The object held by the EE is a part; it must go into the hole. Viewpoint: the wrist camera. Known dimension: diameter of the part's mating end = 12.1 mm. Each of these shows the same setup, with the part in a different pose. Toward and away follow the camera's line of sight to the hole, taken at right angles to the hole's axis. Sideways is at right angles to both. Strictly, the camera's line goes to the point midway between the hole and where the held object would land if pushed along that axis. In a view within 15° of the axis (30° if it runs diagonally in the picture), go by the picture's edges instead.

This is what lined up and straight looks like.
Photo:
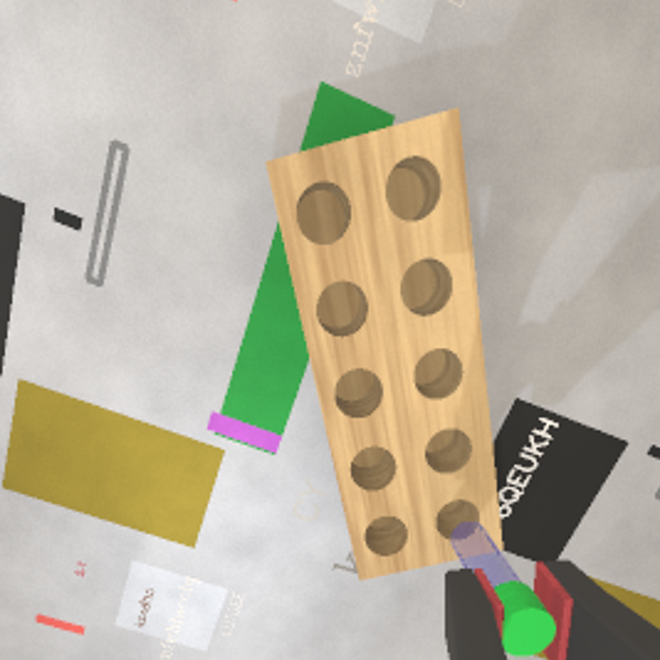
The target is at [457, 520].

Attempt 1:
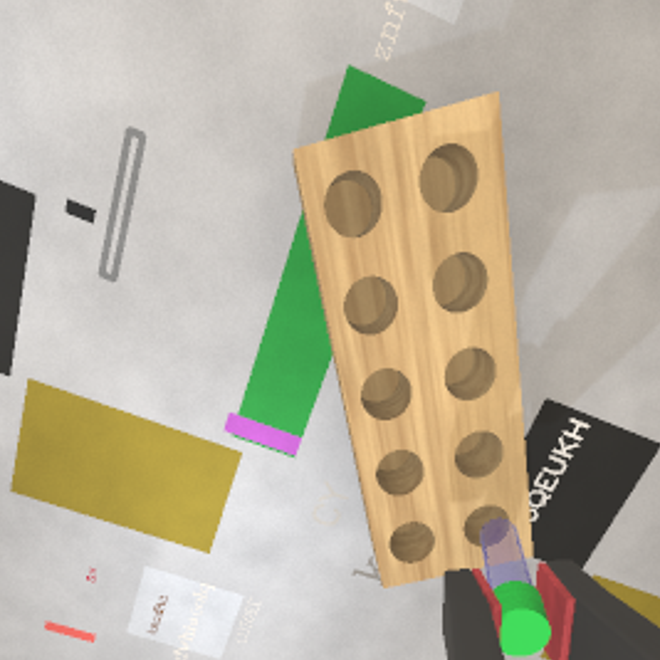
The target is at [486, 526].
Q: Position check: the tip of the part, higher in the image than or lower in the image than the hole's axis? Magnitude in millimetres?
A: 0 mm

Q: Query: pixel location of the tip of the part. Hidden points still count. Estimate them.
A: [498, 533]

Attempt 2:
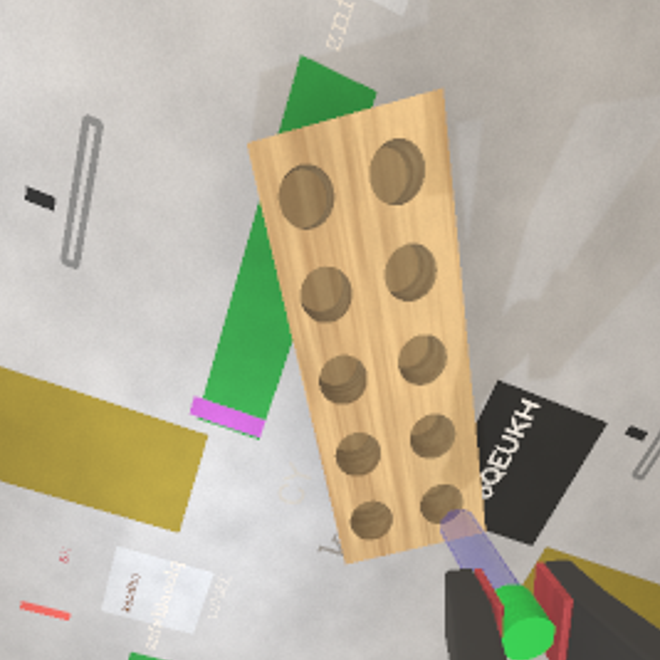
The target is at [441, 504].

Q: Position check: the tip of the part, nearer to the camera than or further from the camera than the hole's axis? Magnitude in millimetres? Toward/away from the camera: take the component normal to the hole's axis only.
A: 2 mm nearer

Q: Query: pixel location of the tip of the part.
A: [456, 523]

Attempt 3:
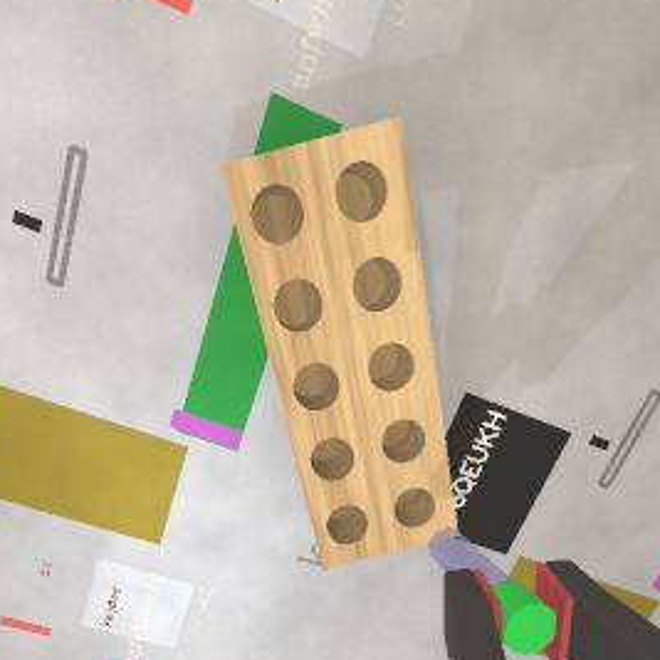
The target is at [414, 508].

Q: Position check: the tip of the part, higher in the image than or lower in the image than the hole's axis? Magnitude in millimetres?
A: 3 mm lower

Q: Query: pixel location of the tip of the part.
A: [444, 543]

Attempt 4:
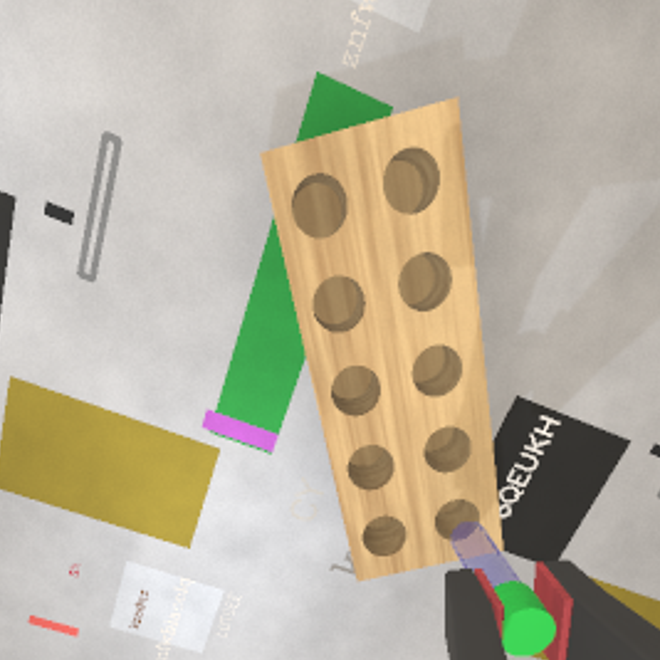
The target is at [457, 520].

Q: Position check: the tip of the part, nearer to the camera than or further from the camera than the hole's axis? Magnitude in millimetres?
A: 2 mm further

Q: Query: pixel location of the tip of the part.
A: [467, 536]

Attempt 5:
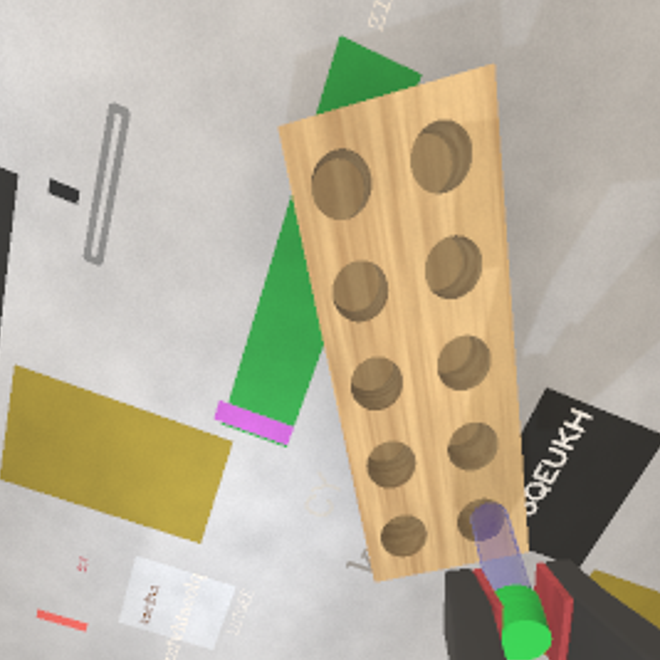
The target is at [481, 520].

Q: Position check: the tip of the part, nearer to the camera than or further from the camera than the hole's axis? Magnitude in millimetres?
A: 0 mm

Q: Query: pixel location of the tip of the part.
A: [489, 516]

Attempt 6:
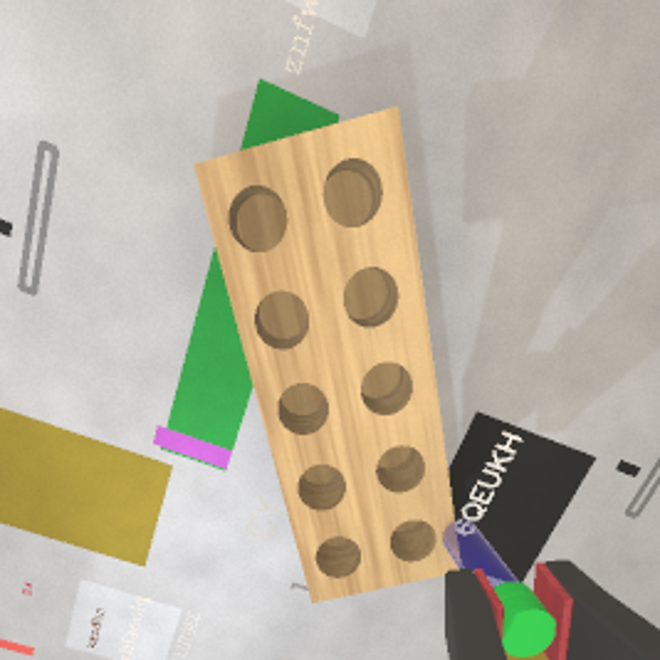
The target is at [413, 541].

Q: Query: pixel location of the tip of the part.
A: [459, 535]

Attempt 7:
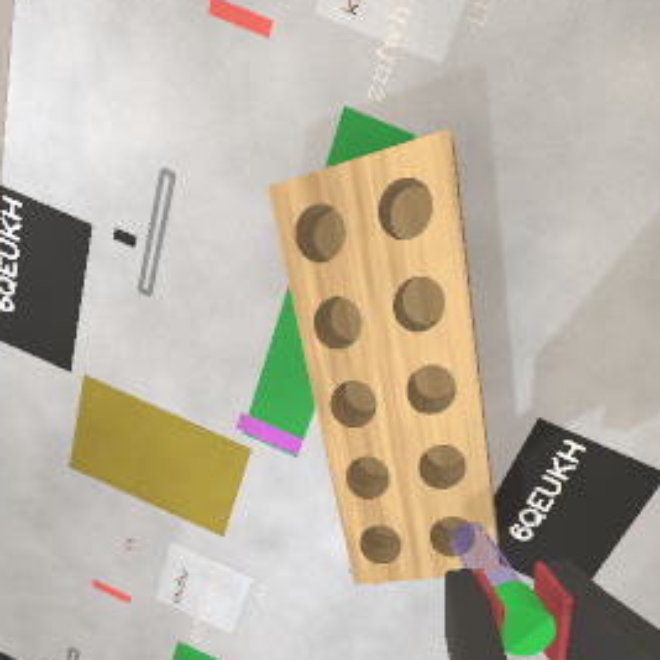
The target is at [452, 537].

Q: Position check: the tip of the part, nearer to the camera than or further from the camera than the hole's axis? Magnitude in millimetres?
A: 5 mm nearer

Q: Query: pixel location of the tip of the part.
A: [467, 536]
